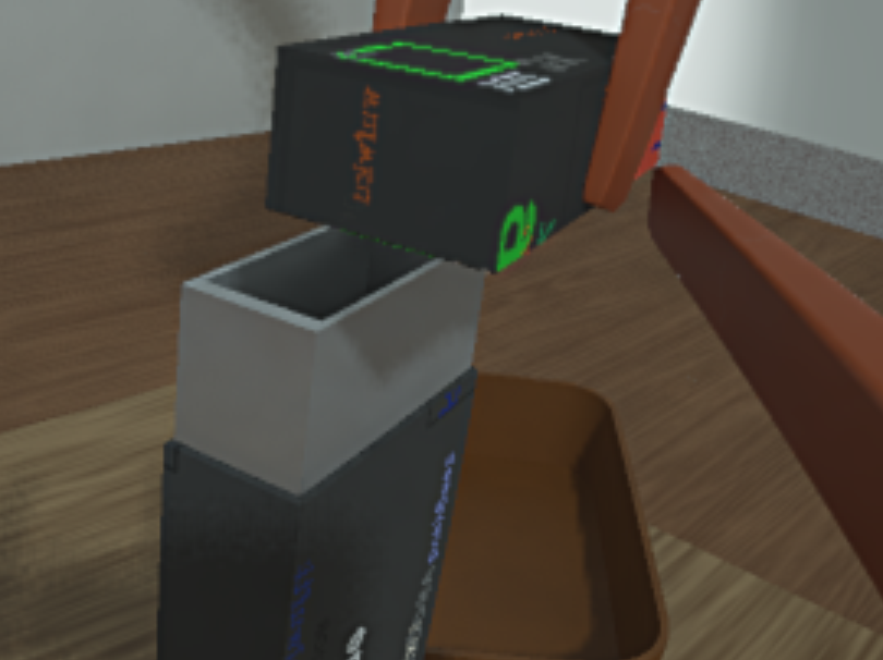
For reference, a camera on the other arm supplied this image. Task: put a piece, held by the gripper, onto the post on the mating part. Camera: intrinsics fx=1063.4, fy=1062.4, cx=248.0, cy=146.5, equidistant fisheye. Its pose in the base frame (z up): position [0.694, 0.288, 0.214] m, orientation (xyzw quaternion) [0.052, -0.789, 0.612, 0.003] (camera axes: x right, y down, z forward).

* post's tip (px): (352, 257)
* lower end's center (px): (491, 185)
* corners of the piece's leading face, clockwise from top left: (264, 209), (488, 128), (657, 165), (496, 276)
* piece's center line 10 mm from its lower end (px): (502, 100)
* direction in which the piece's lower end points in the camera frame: [-0.07, 0.97, 0.25]
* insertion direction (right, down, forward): [-0.07, 0.97, 0.25]
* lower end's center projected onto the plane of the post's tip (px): (470, 334)
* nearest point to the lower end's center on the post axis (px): (365, 127)

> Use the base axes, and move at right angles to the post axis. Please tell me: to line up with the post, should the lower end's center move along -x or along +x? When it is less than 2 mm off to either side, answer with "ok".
+x

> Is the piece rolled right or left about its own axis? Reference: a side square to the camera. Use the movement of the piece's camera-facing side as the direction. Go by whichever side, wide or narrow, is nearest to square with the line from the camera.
left

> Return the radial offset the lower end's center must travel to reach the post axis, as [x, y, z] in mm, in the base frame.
[14.0, -23.7, 0.0]

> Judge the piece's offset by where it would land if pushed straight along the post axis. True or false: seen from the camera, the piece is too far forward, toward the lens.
True

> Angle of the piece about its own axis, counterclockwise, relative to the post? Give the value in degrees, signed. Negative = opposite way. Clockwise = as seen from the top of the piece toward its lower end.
0
